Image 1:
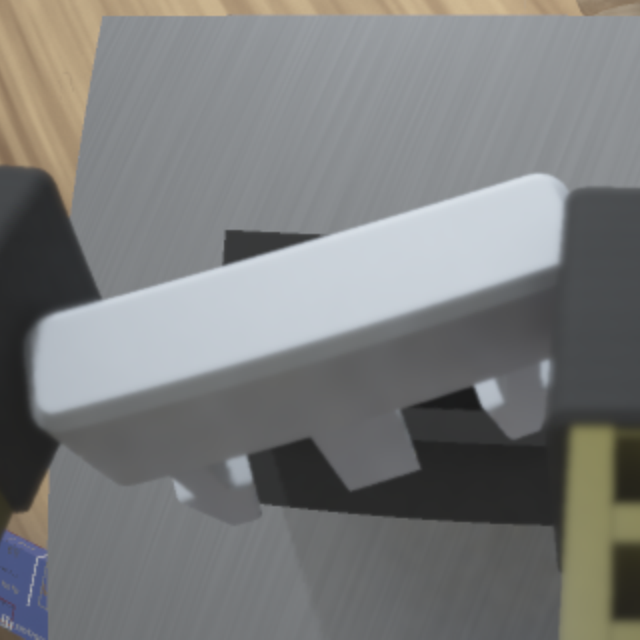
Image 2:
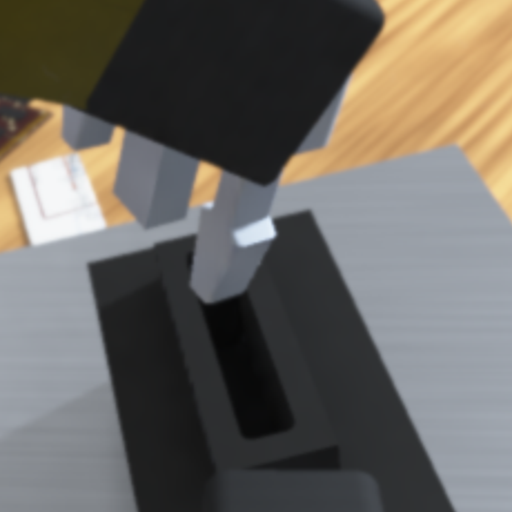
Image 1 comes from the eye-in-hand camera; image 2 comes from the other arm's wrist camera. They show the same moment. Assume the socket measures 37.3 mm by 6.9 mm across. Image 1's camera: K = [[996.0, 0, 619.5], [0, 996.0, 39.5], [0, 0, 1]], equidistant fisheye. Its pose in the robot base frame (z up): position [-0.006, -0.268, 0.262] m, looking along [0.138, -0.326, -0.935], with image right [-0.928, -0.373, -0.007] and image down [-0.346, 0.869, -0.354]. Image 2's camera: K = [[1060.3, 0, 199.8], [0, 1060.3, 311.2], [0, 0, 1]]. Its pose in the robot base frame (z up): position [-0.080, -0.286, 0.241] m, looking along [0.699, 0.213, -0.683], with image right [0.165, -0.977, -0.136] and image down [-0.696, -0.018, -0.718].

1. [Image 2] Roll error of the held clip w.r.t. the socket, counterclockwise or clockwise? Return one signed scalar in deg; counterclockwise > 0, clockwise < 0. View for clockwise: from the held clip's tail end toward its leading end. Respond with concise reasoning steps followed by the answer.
Across its leading end, its midline runs from (127, 214) to (168, 203)
Matched to the socket, that would run from (124, 208) to (171, 209)
So it's rolled about 23° counterclockwise
Final answer: +23
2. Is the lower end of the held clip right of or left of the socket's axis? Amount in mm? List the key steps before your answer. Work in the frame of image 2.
Leading end at (148, 208), socket at (235, 332)
Gap along the axis ≈ 24.0 mm
Pushed straight in, it lands at (178, 350)
Its miss has a component of 59.1 px left
Scale that way ≈ 7.47 px/mm
Offset = 59.1 / 7.47 = 7.9 mm
Final answer: 7.9 mm left
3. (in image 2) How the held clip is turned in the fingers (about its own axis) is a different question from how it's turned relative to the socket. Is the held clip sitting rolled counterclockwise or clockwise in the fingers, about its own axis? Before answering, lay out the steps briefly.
Across its leading end, its midline runs from (127, 214) to (168, 203)
Square in the fingers, that would run from (124, 207) to (171, 209)
So it's rolled about 24° counterclockwise
Final answer: counterclockwise
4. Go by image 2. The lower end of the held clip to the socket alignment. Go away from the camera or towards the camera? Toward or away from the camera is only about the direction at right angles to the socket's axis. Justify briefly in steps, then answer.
Leading end at (148, 208), socket at (235, 332)
Gap along the axis ≈ 24.0 mm
Pushed straight in, it lands at (178, 350)
Its miss has a component of 6.6 px towards the camera
Scale that way ≈ 5.26 px/mm
Offset = 6.6 / 5.26 = 1.3 mm
Final answer: away
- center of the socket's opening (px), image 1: (422, 380)
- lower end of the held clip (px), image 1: (377, 455)
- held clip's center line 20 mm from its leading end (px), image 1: (339, 384)
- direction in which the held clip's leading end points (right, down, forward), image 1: [-0.06, 0.64, 0.76]
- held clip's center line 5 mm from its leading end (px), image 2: (155, 175)
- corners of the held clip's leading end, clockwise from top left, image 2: (59, 135), (98, 127), (247, 290), (206, 304)
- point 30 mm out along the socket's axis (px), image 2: (205, 148)
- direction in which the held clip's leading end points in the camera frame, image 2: [-0.21, 0.71, 0.67]
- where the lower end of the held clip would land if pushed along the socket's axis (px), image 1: (425, 445)
